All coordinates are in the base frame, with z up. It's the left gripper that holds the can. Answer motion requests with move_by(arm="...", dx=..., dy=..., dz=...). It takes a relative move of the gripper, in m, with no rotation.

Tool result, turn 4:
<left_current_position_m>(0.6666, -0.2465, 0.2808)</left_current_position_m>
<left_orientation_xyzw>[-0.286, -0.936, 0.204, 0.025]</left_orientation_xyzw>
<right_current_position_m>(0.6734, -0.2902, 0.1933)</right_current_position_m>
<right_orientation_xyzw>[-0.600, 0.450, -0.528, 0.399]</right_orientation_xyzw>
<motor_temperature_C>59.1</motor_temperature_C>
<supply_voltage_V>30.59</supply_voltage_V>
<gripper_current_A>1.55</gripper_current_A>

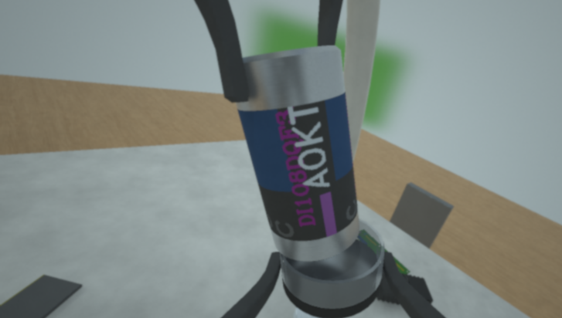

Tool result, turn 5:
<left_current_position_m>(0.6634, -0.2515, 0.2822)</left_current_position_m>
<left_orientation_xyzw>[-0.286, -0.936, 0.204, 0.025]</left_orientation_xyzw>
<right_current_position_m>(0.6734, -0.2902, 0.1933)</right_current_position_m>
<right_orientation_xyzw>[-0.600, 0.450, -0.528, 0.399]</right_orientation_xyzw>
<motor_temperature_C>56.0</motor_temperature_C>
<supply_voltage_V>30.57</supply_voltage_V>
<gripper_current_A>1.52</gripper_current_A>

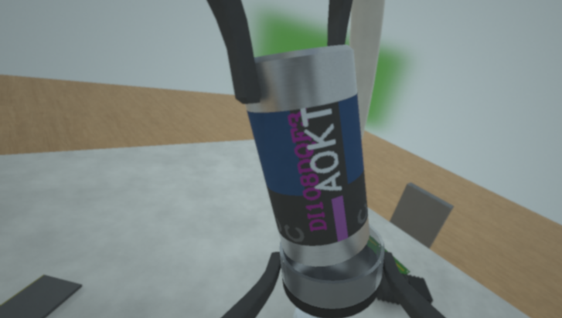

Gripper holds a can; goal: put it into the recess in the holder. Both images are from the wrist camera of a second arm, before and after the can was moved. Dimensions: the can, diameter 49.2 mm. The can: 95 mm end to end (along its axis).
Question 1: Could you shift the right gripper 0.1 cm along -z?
move_by(arm="right", dx=0.0000, dy=0.0000, dz=-0.0010)
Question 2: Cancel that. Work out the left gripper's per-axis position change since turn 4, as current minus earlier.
(-0.0032, -0.0050, 0.0014)
